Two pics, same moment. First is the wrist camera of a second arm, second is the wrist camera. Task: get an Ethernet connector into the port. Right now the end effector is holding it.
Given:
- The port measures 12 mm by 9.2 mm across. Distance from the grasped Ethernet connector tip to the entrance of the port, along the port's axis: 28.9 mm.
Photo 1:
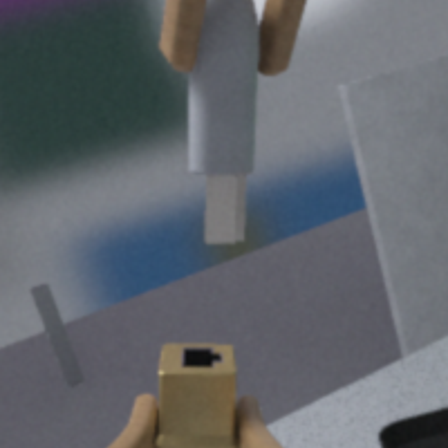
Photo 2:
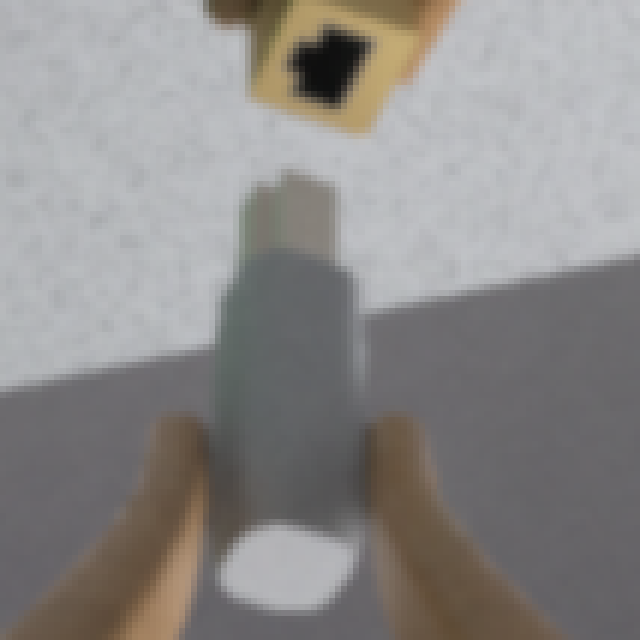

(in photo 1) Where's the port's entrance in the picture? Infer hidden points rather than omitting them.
(197, 357)
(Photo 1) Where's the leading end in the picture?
(220, 238)
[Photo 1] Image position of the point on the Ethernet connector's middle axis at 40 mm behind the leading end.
(224, 52)
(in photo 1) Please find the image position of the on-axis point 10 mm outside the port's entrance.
(198, 318)
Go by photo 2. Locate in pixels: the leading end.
(290, 210)
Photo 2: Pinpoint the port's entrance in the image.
(332, 67)
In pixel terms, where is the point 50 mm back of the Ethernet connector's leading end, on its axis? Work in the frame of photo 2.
(286, 559)
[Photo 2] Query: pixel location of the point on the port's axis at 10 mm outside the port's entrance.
(333, 113)
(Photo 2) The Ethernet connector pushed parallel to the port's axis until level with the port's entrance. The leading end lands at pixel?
(292, 67)
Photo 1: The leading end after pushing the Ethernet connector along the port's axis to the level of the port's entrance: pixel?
(217, 354)
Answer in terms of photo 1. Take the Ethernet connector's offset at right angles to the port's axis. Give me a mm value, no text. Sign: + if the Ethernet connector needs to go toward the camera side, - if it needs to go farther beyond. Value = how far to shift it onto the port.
2.1
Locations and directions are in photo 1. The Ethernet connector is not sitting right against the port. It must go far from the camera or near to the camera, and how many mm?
Near to the camera, by 2.1 mm.
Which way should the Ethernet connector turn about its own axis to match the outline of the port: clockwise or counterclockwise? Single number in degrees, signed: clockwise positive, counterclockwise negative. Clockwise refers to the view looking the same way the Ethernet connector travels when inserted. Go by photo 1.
-2
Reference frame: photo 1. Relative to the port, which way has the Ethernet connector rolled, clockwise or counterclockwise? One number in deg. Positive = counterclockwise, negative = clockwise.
-2
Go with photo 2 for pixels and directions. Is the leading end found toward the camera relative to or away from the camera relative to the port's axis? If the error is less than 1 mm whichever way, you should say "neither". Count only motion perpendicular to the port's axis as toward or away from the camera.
neither
